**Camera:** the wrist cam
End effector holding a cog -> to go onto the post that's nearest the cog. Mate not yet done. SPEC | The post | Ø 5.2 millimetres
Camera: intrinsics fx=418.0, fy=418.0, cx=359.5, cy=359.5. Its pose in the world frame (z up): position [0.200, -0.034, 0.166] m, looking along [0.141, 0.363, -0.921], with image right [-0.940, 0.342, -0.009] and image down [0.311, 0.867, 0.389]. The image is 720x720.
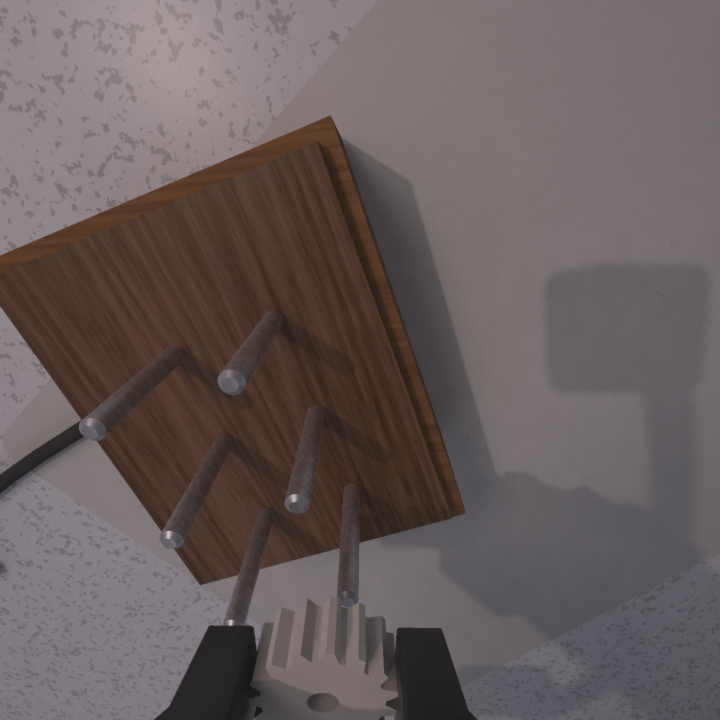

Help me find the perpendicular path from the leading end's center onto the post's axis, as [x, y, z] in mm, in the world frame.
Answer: [-2.9, 3.2, 0.0]
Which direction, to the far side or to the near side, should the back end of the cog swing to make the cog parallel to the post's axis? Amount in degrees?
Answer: 0°
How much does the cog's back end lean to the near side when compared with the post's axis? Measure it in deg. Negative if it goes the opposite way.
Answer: 0
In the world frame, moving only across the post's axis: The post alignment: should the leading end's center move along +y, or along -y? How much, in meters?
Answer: 0.0032 m +y
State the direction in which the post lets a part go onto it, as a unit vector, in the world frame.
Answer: [0.00, 0.00, -1.00]
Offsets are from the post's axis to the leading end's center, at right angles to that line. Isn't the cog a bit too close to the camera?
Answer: Yes
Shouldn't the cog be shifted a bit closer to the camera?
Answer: No
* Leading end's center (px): [327, 643]
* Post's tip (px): [347, 602]
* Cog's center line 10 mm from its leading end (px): [323, 697]
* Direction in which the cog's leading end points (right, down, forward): [0.00, -0.39, 0.92]
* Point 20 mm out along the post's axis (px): [343, 699]
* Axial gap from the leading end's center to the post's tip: 0.0108 m
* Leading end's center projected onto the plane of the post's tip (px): [331, 596]
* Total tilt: 0°
